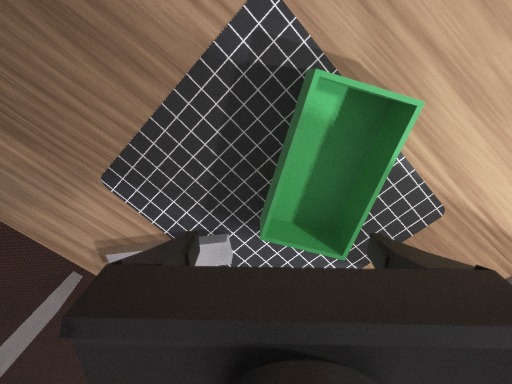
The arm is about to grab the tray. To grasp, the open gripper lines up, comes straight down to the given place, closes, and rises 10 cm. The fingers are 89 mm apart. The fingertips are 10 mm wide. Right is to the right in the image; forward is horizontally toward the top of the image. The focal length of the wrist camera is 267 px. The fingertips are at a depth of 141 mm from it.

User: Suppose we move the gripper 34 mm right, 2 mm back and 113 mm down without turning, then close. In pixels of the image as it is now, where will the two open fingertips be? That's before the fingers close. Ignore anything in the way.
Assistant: (264, 173) and (361, 174)

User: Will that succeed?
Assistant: No.
